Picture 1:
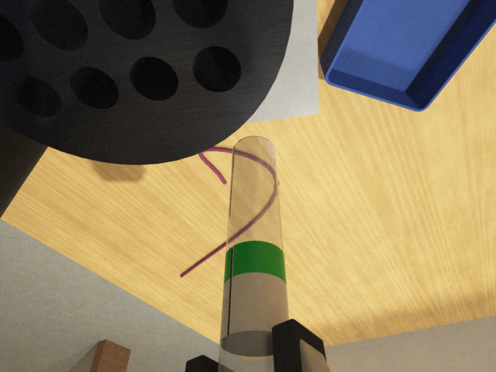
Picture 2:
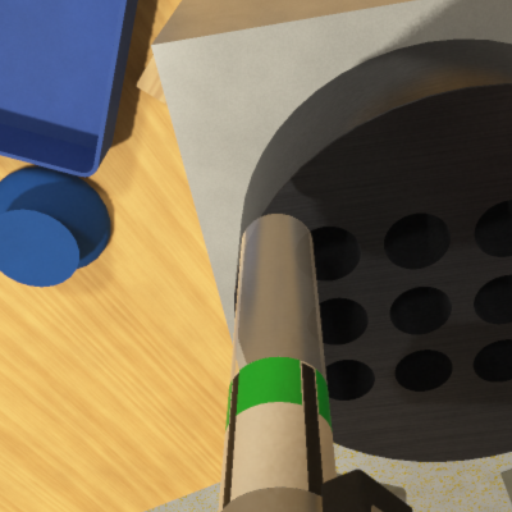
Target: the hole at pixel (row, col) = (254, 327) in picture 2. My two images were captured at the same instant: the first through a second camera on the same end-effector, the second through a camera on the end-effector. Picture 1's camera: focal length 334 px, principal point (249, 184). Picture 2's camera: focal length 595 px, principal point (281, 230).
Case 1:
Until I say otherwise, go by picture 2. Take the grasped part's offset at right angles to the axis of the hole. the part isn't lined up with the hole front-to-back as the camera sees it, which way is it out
forward, toward the camera

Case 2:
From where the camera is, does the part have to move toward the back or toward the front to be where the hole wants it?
back

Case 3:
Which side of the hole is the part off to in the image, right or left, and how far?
Left, 14.5 mm

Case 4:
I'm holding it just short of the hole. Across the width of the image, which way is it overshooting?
To the left.
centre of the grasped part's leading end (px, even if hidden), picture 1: (254, 151)
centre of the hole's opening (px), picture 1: (216, 70)
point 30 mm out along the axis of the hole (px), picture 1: (211, 107)
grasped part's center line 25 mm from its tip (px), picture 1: (254, 194)
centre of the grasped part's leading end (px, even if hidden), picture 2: (277, 242)
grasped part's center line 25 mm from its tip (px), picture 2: (277, 301)
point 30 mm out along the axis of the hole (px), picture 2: (336, 313)
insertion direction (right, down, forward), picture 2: [-0.01, -0.52, 0.85]
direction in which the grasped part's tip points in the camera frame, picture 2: [-0.01, -0.52, 0.85]
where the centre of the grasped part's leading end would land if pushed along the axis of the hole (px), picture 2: (276, 192)
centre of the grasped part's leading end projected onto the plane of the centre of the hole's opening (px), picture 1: (253, 114)
